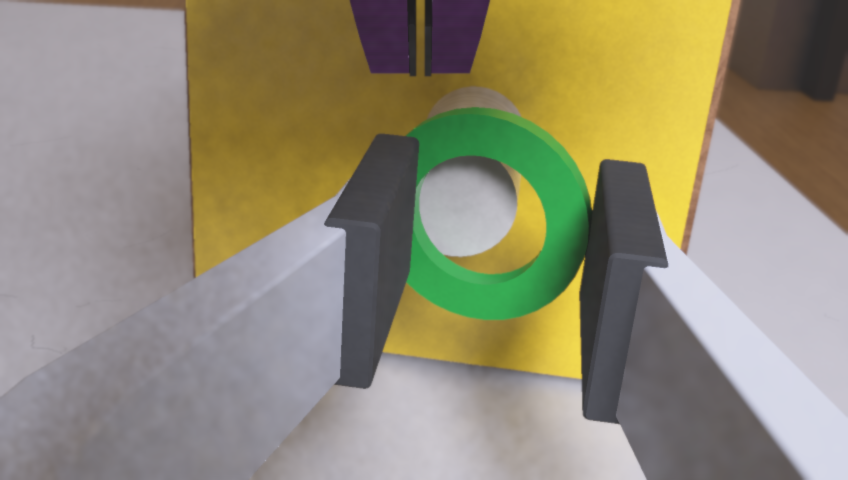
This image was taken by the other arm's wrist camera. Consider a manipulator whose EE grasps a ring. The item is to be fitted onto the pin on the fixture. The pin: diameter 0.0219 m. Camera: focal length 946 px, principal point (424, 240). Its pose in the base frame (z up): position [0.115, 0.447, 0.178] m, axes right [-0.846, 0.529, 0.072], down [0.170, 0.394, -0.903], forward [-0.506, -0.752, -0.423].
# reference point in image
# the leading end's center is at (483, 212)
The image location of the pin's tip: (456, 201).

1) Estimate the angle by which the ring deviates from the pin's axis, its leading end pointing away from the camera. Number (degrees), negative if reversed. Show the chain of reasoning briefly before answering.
Leading end at (483, 212)
10 mm back along its center line: (467, 234)
If it were straight, that would be at (479, 235)
The difference has a component of 2.6 px further from the camera
At about 5.46 px/mm, that's 2.6 / 5.46 = 0.5 mm
Its back end leans asin(0.5 / 10) = 3° that way, so its leading end points nearer to the camera
=> -3
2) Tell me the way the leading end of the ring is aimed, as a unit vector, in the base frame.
[-0.77, -0.63, 0.02]
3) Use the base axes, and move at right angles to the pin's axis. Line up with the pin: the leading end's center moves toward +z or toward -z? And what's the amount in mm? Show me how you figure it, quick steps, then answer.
Move to the right ≈ -5.2 mm, along [-0.76, 0.64, -0.13]
Move further from the camera ≈ 0.8 mm, along [0.10, -0.08, -0.99]
z: -5.2 × -0.13 + 0.8 × -0.99 = -0.1 mm
=> -z, 0.1 mm
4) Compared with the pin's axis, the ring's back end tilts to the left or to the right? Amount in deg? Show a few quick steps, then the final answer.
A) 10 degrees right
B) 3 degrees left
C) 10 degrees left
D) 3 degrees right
Leading end at (483, 212)
10 mm back along its center line: (467, 234)
If it were straight, that would be at (479, 235)
The difference has a component of 11.0 px to the left
At about 6.01 px/mm, that's 11.0 / 6.01 = 1.8 mm
Its back end leans asin(1.8 / 10) = 10° that way, so its leading end points to the right
=> C
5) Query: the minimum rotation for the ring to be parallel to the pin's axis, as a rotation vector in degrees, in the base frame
[1, -1, 11]
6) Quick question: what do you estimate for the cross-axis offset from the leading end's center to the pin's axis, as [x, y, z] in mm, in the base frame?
[4.0, -3.4, -0.1]
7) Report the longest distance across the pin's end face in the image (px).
121 px
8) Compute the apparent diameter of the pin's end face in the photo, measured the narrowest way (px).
111 px
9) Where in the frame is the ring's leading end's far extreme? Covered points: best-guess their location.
(462, 302)
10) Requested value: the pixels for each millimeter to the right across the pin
5.6
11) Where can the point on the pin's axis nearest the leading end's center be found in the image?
(454, 209)
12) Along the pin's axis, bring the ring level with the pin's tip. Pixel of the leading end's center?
(485, 204)
